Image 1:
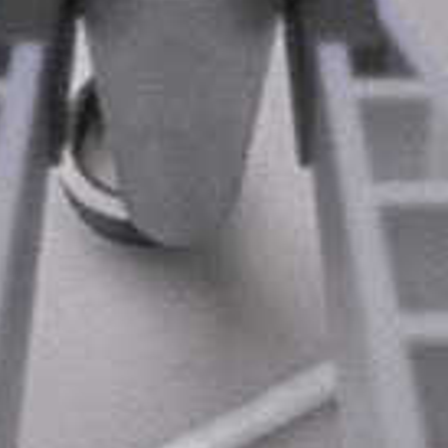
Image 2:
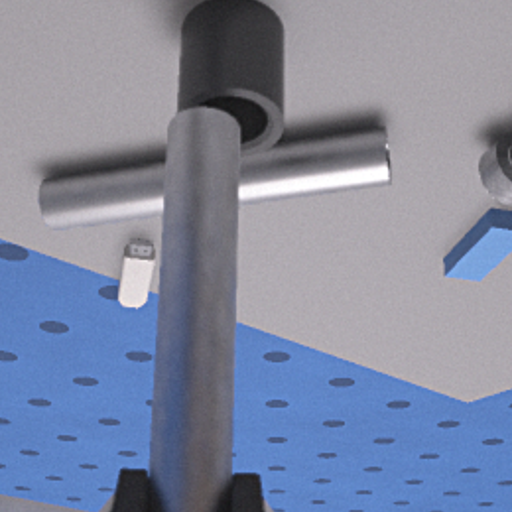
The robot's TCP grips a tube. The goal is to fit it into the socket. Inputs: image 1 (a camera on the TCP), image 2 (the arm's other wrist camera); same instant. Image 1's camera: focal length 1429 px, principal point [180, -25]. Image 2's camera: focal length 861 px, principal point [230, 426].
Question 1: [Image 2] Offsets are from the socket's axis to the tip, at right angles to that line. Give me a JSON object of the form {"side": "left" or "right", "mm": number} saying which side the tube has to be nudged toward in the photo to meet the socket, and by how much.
{"side": "right", "mm": 6}

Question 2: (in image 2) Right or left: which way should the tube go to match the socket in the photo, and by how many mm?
Right, 6 mm

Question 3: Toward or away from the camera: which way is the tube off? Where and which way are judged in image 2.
Toward the camera

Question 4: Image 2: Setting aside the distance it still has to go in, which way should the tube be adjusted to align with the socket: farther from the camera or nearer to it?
Farther

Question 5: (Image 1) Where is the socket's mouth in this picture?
[137, 128]

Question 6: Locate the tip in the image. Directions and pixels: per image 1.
[180, 184]

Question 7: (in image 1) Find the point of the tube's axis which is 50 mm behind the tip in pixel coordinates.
[180, 89]

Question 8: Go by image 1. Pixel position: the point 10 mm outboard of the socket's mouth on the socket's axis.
[135, 112]

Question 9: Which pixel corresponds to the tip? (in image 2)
[204, 131]

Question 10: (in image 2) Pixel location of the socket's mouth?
[230, 125]

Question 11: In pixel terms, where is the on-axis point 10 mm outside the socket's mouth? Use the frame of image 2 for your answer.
[229, 161]

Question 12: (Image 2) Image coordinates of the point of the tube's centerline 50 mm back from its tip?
[195, 340]

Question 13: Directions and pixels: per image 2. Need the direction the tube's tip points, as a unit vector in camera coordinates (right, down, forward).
[0.02, -0.95, 0.31]

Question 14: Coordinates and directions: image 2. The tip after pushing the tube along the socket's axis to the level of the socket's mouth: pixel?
[205, 95]

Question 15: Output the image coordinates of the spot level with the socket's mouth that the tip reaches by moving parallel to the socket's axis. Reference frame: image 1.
[180, 197]
